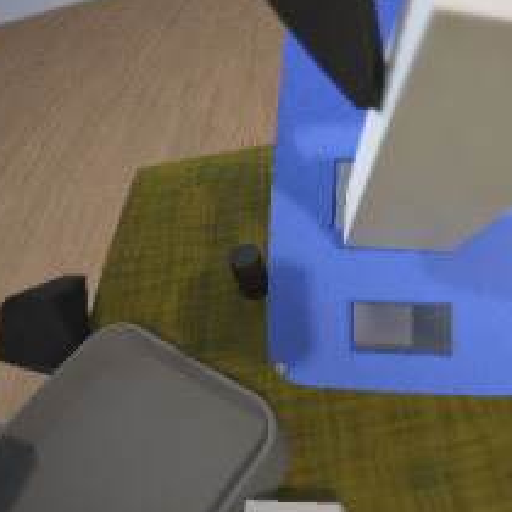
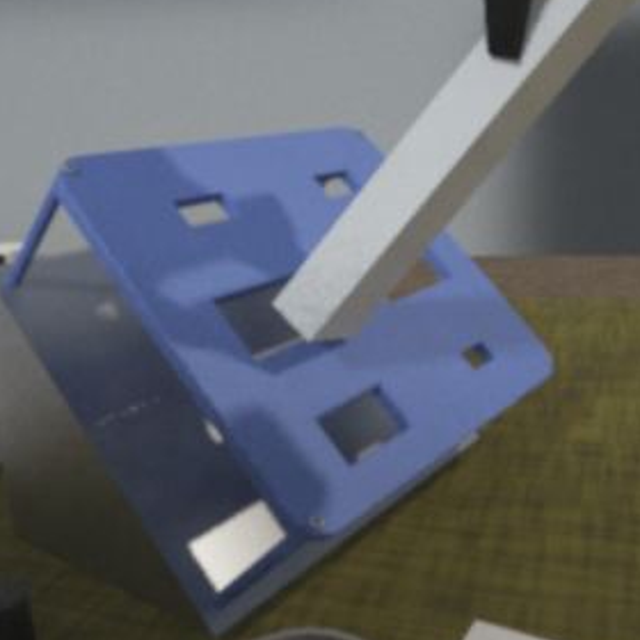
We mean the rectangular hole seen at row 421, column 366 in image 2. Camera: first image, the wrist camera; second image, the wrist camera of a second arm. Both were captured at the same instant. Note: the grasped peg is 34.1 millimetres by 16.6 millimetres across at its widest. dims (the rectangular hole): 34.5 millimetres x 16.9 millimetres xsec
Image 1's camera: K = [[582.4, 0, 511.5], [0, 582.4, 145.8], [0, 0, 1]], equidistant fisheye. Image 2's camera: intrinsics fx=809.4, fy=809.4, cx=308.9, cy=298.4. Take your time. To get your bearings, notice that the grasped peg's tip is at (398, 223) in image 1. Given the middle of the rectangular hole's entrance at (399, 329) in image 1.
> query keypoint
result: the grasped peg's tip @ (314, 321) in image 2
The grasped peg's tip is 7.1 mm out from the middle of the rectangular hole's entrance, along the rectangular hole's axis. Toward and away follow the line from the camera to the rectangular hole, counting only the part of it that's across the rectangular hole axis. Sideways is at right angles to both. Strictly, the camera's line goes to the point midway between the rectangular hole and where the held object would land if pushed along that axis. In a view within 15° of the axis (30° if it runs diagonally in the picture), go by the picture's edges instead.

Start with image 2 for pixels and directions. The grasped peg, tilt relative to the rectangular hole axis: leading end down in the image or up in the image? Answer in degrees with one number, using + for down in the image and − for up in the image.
+5
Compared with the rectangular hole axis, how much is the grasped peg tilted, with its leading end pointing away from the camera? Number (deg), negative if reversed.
-21
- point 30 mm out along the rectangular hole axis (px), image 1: (379, 341)
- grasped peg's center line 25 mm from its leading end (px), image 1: (411, 204)
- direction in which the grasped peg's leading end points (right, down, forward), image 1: [-0.33, 0.33, 0.88]
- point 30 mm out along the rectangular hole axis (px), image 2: (425, 369)
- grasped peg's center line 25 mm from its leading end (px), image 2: (363, 261)
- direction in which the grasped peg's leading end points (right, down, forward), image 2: [-0.60, 0.75, 0.28]
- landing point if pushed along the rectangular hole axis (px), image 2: (303, 334)
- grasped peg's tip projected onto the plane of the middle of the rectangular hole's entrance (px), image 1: (402, 224)
